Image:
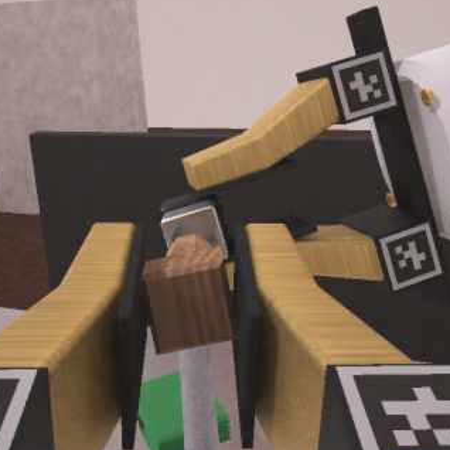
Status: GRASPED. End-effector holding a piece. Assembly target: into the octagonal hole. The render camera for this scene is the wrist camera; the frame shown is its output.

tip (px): [190, 256]
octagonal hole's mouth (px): [194, 239]
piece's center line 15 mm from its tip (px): [190, 280]
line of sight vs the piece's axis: 17°
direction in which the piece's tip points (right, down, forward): [-0.06, -0.13, 0.99]
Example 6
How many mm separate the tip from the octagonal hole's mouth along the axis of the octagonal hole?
Unclear when looking along the axis: roughly 11 to 28 mm. A side view would help.
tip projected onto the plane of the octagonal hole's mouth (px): [192, 232]
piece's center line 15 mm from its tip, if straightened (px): [188, 276]
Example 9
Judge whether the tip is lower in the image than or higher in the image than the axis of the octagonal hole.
higher
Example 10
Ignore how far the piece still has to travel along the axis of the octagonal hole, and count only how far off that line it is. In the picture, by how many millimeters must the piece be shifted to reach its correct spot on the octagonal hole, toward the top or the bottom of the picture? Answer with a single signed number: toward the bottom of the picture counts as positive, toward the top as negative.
+1.8 mm
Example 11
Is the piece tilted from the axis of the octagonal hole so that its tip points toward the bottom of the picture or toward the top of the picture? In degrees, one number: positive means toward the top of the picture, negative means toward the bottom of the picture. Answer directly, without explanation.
3
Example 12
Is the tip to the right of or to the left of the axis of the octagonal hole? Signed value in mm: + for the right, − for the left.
-0.6
